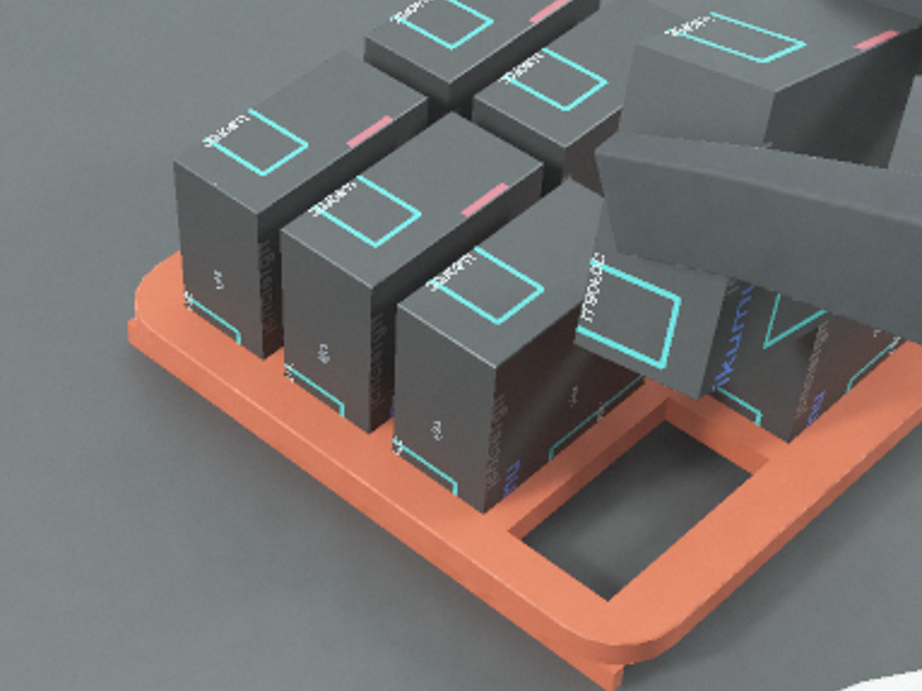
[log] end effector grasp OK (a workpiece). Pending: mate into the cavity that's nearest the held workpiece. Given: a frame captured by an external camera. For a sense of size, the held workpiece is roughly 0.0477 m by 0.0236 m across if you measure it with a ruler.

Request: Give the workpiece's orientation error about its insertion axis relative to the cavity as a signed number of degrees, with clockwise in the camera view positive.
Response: -3°
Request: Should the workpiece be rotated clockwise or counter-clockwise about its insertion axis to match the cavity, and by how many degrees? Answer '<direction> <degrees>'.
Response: clockwise 3
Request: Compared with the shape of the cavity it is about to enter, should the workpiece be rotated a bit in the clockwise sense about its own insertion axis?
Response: Yes
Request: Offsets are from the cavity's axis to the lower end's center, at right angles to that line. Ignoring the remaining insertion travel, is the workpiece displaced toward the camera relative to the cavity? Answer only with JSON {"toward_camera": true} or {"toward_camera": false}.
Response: {"toward_camera": true}
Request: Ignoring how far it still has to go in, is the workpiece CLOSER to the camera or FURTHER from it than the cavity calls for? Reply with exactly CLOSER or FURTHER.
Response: CLOSER
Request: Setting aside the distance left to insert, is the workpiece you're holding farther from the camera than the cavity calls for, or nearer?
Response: Nearer
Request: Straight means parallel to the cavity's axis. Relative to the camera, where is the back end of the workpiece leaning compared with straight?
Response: Away from the camera
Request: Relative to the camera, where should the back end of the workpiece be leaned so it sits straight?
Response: Toward the camera
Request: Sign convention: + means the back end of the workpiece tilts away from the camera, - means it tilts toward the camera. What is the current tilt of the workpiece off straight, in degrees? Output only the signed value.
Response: +17
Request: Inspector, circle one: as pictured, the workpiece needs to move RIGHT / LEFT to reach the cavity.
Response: Left
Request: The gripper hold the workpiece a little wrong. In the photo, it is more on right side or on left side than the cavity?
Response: Right side
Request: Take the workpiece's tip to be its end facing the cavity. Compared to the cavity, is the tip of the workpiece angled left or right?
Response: Left.
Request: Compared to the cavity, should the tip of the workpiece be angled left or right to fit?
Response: Right.
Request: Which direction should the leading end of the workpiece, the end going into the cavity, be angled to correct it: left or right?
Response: right
